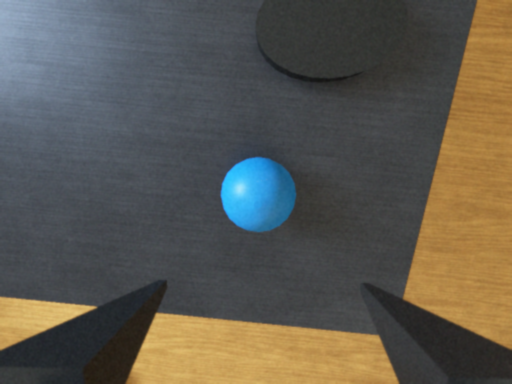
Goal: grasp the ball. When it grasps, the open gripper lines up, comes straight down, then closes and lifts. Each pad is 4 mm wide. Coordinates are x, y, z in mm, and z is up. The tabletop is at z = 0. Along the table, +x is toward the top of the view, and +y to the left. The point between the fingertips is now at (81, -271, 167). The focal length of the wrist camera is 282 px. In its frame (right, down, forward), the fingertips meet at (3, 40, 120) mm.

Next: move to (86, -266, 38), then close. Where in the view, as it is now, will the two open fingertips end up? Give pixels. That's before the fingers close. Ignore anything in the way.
(210, 196) and (305, 196)

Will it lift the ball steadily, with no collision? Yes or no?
Yes
